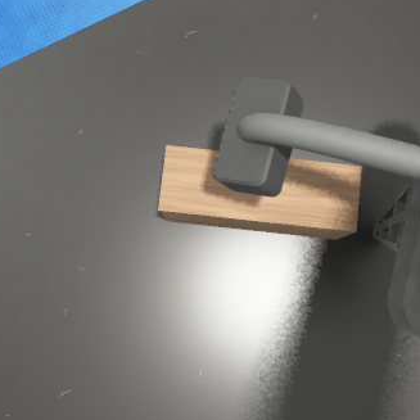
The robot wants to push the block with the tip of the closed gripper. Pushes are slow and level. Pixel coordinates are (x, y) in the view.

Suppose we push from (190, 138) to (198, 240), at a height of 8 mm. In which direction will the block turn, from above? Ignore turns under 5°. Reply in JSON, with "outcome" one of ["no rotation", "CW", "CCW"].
{"outcome": "CCW"}
